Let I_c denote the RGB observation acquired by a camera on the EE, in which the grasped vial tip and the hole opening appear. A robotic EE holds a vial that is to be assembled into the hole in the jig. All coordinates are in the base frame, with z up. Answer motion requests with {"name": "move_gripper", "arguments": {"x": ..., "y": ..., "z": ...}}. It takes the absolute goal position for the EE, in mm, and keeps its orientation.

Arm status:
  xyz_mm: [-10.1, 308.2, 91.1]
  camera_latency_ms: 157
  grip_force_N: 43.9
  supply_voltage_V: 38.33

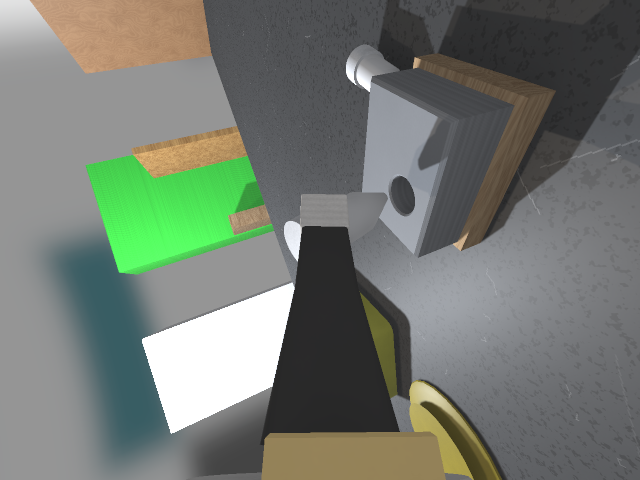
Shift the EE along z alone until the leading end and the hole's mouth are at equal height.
{"name": "move_gripper", "arguments": {"x": -10.1, "y": 308.2, "z": 78.8}}

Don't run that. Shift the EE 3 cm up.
{"name": "move_gripper", "arguments": {"x": -10.1, "y": 308.2, "z": 121.1}}

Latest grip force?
43.9 N
